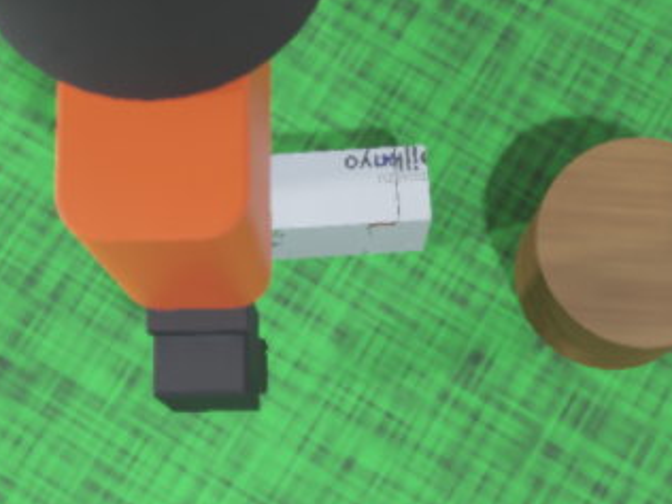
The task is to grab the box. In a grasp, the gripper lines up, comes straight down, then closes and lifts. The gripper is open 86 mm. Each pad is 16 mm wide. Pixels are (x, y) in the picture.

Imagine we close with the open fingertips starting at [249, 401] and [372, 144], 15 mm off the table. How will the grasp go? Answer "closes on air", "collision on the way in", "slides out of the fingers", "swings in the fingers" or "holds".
holds
